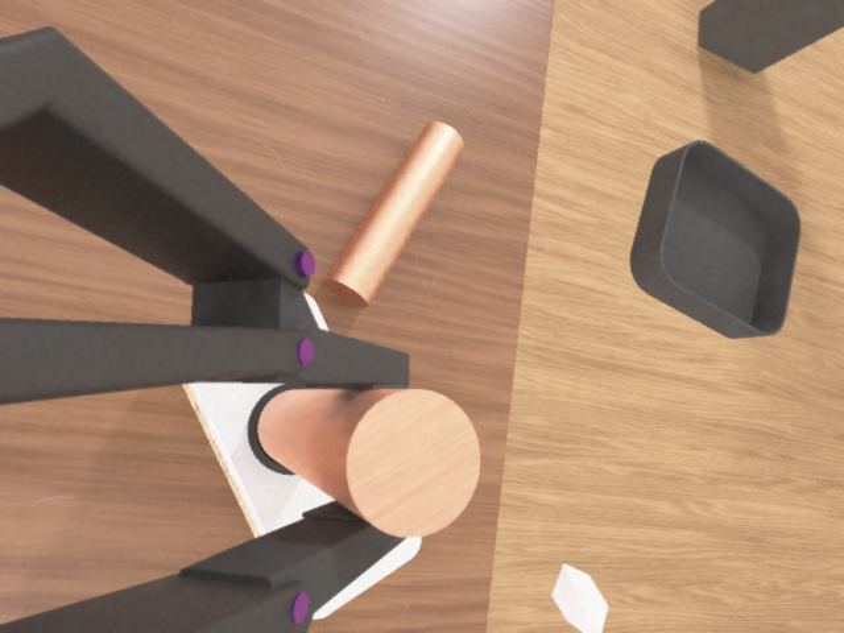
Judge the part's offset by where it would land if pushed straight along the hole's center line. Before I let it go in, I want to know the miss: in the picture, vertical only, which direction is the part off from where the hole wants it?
Up

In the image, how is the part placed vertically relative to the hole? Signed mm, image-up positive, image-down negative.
+1.2 mm

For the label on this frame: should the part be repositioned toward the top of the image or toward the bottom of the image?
Bottom

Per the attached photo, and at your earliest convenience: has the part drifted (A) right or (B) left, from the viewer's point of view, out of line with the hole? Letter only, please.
B

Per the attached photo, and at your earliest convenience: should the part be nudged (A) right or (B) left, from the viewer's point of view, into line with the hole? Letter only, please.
A
